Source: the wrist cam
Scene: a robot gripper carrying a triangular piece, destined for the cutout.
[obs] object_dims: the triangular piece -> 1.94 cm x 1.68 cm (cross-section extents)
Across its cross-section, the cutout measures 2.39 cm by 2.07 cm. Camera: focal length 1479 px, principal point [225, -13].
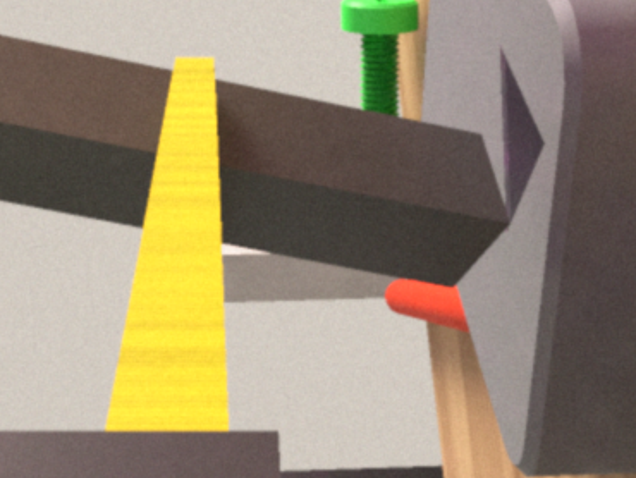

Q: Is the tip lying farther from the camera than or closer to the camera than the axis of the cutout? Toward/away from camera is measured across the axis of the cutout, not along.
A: closer
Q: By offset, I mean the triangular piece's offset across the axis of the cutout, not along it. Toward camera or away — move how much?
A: 15 mm away from the camera.
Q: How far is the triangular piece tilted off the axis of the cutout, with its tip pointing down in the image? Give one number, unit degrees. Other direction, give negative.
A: 12
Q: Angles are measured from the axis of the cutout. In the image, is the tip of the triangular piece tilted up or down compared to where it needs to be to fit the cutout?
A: down
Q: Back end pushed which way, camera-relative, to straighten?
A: Away from the camera.
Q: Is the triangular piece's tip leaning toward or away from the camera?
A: It's leaning away from the camera.
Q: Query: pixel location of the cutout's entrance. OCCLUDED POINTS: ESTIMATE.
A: [515, 139]
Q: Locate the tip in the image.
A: [480, 214]
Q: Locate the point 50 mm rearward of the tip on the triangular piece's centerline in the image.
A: [71, 133]
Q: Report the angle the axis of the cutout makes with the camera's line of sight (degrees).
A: 77 degrees
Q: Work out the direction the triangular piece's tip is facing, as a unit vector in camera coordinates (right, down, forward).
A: [0.97, 0.21, 0.11]
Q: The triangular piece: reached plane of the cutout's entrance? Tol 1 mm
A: no
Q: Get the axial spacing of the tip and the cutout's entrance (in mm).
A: 8 mm
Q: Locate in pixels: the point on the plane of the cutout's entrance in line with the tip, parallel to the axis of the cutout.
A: [548, 213]
